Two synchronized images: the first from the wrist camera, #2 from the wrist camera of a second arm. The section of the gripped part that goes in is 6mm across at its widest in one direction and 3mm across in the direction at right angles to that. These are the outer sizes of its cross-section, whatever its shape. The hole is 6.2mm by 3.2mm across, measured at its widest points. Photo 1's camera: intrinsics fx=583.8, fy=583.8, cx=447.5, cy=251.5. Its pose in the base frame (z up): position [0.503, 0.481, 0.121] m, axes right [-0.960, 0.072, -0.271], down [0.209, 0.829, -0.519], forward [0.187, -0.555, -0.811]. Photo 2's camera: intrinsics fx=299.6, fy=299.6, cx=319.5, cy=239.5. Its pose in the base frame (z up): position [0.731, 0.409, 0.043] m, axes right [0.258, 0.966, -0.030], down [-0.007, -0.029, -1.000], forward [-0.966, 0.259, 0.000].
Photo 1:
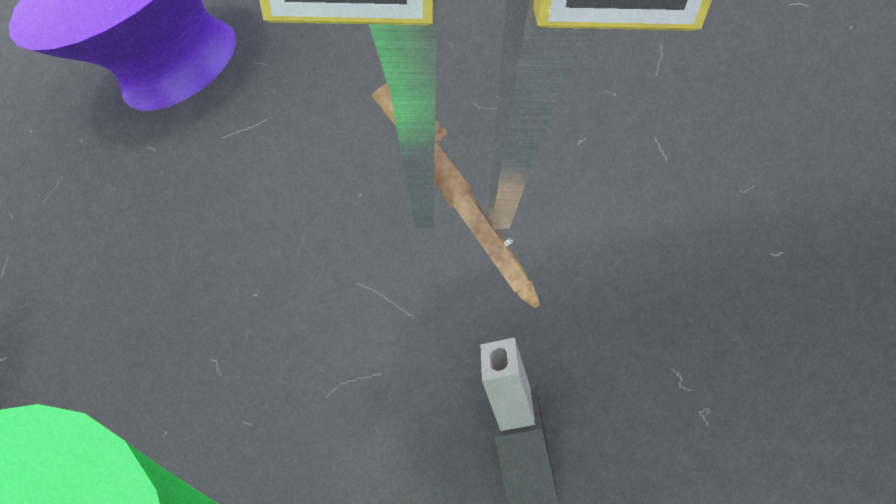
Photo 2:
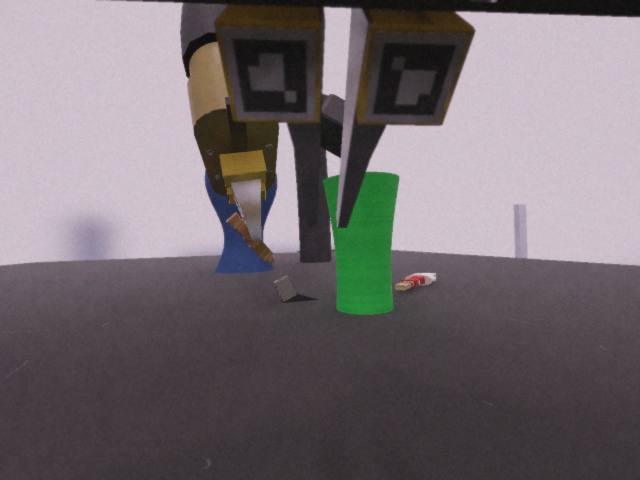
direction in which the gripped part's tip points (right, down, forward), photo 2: [0.52, 0.69, 0.50]
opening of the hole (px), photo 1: (498, 358)
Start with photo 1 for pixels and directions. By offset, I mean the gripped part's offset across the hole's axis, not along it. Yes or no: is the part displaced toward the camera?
Yes
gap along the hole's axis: 12.2 mm
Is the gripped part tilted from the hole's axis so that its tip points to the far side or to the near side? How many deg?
near side, 20.2°
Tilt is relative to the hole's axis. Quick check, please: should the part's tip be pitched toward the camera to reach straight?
No
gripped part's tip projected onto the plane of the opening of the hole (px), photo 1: (549, 353)
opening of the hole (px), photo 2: (280, 279)
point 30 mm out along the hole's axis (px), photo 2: (262, 240)
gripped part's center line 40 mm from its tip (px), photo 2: (237, 223)
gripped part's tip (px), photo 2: (273, 262)
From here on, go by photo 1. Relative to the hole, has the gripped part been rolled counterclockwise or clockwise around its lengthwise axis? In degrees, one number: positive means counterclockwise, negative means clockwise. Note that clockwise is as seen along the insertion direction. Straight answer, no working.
9.6
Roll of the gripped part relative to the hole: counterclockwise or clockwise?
counterclockwise
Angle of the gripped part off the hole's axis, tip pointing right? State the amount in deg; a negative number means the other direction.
17.6
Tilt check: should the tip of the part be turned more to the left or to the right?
left
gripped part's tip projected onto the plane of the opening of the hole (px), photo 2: (280, 276)
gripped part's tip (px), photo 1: (536, 304)
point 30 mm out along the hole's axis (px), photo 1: (455, 231)
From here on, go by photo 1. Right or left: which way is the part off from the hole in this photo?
It's off to the right.
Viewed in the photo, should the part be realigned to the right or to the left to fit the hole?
Left
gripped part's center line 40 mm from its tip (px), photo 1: (404, 116)
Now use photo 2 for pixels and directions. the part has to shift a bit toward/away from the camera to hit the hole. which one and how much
toward, 9.9 mm
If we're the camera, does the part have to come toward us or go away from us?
toward us
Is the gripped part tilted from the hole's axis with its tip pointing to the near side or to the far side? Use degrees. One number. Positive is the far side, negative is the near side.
22.2
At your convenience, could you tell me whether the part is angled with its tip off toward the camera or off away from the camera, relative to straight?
Away
